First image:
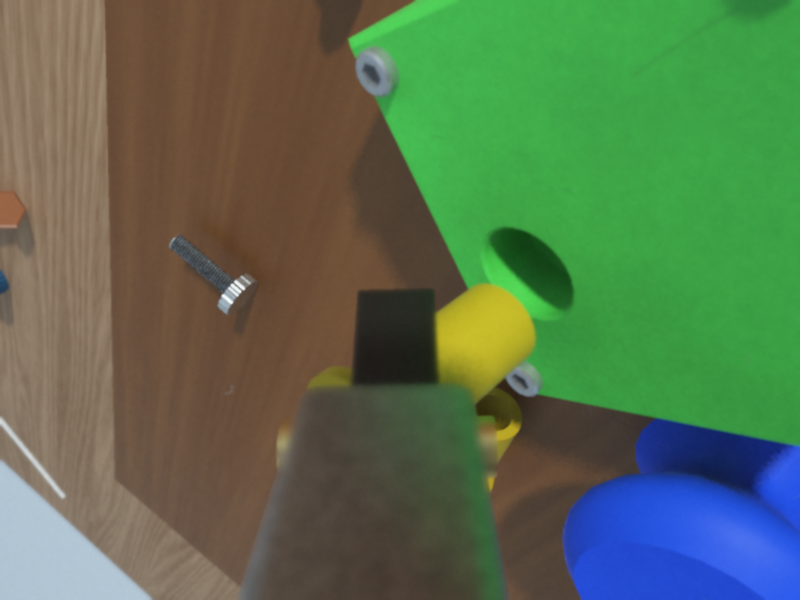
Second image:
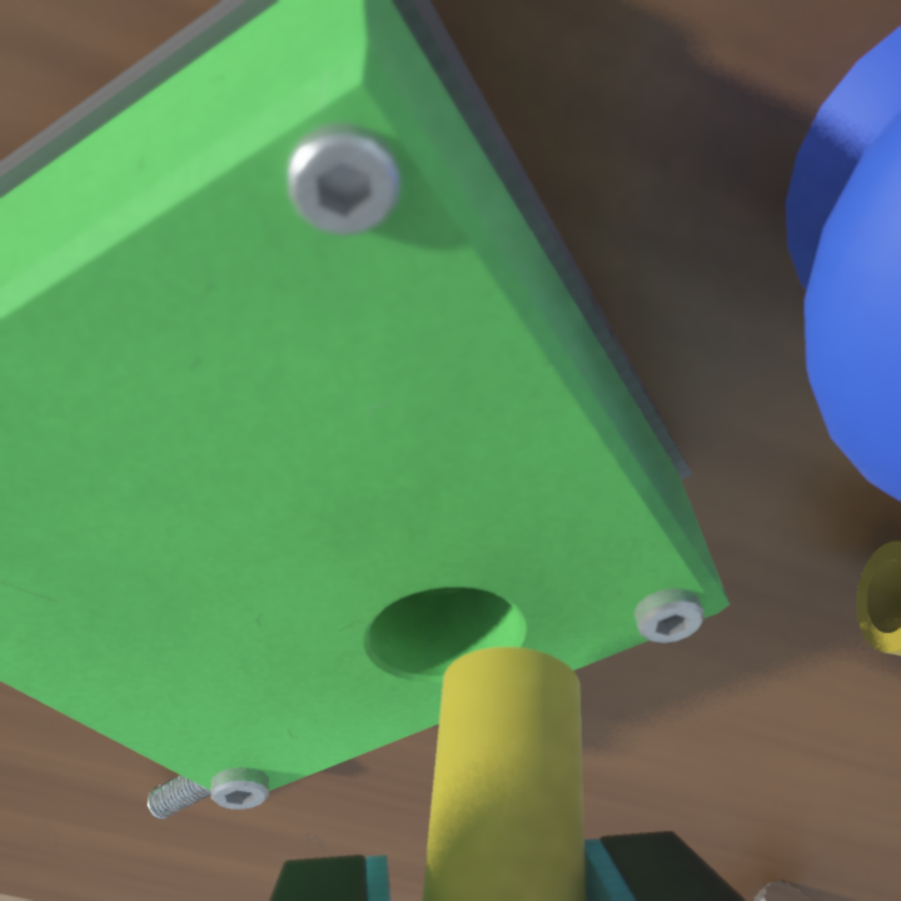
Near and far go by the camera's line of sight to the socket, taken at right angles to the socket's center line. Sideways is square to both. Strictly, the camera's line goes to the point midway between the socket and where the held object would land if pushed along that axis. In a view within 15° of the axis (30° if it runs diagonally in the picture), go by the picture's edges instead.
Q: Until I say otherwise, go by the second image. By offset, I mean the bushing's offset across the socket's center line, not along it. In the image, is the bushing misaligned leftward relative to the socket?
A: No

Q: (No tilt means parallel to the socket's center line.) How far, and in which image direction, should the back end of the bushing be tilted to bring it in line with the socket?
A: 10.0° to the right

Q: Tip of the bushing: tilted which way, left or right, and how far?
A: 10.0° to the right

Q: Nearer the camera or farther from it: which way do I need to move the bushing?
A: Nearer the camera.
